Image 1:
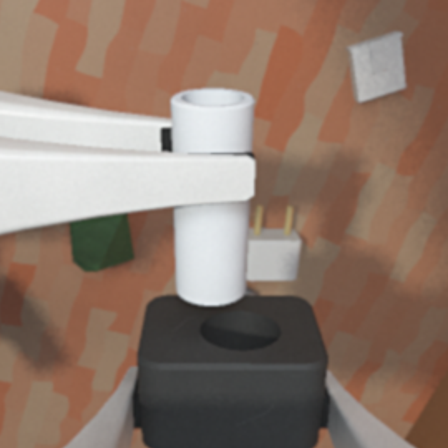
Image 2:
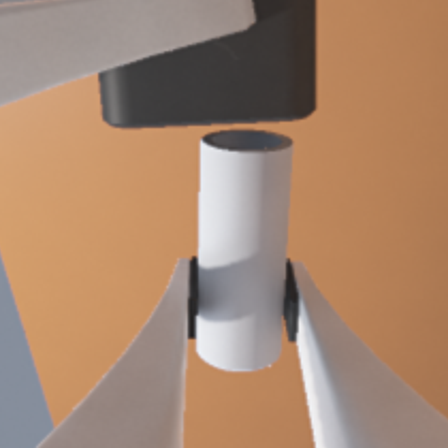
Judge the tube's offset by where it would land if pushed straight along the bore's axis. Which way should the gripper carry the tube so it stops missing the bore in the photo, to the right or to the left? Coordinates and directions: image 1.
It should carry it to the right.
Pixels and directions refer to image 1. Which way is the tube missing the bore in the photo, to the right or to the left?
It's missing it to the left.
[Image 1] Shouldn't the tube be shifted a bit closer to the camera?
Yes
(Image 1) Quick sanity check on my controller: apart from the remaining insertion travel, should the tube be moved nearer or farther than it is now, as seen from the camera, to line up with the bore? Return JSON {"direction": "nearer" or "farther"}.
{"direction": "nearer"}
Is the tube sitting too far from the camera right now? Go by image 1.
Yes
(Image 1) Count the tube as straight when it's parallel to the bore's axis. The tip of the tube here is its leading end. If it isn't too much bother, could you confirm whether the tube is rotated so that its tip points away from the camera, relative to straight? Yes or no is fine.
Yes
